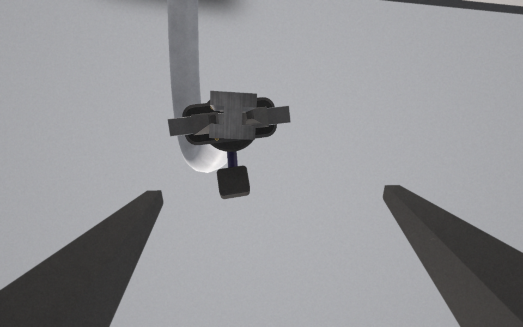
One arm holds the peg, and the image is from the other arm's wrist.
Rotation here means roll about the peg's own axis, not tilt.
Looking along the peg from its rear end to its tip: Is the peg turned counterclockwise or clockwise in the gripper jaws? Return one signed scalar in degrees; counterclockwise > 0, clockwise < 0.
9.3
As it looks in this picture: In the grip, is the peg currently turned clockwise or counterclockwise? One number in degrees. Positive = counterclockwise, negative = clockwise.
-9.3
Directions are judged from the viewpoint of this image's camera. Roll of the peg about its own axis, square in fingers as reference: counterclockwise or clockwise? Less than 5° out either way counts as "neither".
clockwise
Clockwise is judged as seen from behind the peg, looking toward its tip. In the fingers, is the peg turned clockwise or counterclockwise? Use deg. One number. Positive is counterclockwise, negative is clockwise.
9.3
